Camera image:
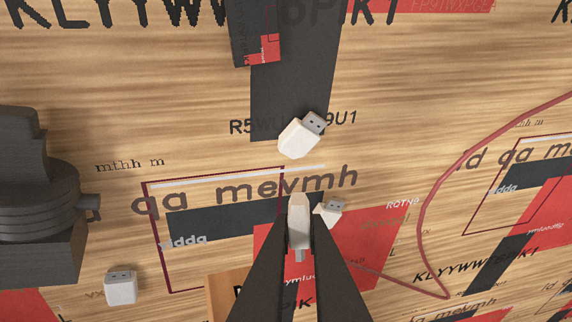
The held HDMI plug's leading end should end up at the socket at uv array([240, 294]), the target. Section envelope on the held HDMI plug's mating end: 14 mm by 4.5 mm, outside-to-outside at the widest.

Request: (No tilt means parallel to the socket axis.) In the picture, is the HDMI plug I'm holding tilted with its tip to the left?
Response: No
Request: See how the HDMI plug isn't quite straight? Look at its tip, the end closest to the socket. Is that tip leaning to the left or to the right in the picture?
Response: Right
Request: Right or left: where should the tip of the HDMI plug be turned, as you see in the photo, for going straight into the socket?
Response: left
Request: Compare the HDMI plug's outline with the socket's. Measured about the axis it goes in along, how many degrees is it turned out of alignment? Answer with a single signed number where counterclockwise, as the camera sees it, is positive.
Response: -19 degrees
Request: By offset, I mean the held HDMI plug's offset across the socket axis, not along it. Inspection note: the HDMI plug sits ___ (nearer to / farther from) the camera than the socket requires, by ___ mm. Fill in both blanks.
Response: Farther from, 6.5 mm
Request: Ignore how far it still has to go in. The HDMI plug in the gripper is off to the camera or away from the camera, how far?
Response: Away from the camera, 6.5 mm.
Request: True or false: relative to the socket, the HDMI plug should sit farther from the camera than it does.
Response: False
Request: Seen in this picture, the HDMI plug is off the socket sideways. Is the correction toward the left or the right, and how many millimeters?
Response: Toward the left, 30.5 mm
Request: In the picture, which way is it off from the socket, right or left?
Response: right
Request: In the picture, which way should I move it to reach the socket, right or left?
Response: left
